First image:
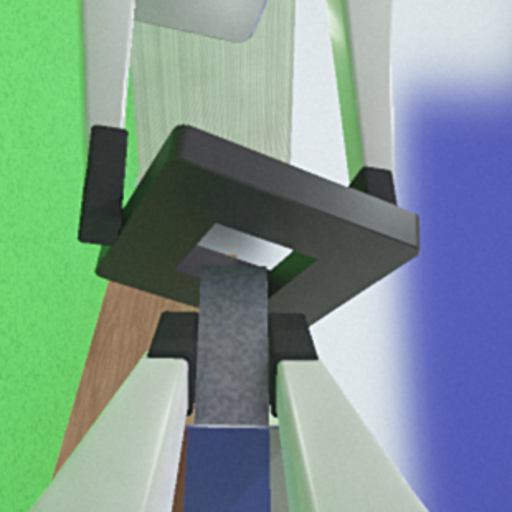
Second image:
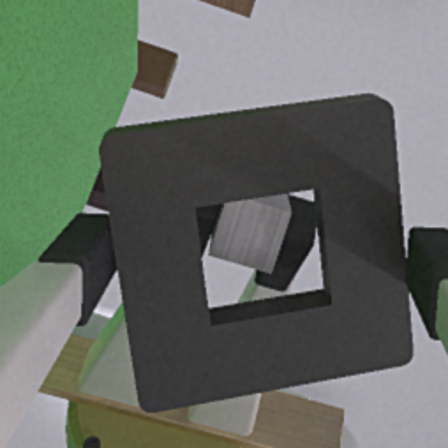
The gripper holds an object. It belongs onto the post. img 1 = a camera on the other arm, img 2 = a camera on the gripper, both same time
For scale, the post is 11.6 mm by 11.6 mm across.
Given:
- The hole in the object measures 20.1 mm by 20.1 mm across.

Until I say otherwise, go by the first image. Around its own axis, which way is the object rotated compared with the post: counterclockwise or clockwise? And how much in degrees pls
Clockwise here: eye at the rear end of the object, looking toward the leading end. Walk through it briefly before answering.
Across its leading end, its midline runs from [124, 224] to [350, 301]
Matched to the post, that would run from [120, 250] to [369, 279]
So it's rolled about 24° counterclockwise
=> counterclockwise, 24°
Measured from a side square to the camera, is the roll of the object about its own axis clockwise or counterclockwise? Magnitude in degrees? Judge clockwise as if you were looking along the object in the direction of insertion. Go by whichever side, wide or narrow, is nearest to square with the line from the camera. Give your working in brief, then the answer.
Across its leading end, its midline runs from [124, 224] to [350, 301]
Square to the camera, that would run from [119, 247] to [368, 281]
So it's rolled about 22° counterclockwise
=> counterclockwise, 22°
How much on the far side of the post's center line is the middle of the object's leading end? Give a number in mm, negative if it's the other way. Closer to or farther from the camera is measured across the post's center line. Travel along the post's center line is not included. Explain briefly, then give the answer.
The first image: leading end at [243, 264], post at [233, 280]
The second image: leading end at [260, 243], post at [249, 234]
Let g be the gap along the axis, d the offset away from the first image's camera, and s the offset to the right in the first image
s ≈ 1.8 mm
In the first image it looks 3.0 mm out along the axis: 0.88 g - 0.47 d = 3.0
In the second image it looks 1.5 mm out along the axis: 0.29 g - 0.9 d + 0.31 s = 1.5
Solving: g = 3.4 mm, d = 0.1 mm
=> 0.1
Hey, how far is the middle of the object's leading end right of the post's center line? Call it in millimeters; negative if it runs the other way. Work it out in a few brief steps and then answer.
Leading end at [243, 264], post at [233, 280]
Gap along the axis ≈ 3.4 mm
Pushed straight on, it lands at [243, 281]
Its miss has a component of 9.8 px right
Scale that way ≈ 5.48 px/mm
Offset = 9.8 / 5.48 = 1.8 mm
=> 1.8
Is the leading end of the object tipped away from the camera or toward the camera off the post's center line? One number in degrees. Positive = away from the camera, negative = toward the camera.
0
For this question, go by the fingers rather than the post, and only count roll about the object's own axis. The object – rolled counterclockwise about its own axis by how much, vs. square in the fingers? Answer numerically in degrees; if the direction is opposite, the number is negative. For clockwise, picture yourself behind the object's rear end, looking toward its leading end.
9
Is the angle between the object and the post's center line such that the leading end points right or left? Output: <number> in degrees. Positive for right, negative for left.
-6
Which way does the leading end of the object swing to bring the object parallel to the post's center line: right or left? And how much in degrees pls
right, 6°
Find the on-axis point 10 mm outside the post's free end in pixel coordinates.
[234, 234]
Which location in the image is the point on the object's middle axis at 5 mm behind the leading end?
[246, 241]
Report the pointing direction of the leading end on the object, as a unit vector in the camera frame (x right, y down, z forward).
[-0.13, 0.83, -0.54]
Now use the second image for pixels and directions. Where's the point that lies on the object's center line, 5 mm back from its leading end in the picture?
[263, 253]
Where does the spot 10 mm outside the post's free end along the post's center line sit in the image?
[250, 252]
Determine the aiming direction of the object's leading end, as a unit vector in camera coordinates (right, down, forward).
[-0.16, -0.16, 0.97]
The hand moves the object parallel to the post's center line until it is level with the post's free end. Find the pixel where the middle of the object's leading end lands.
[259, 237]
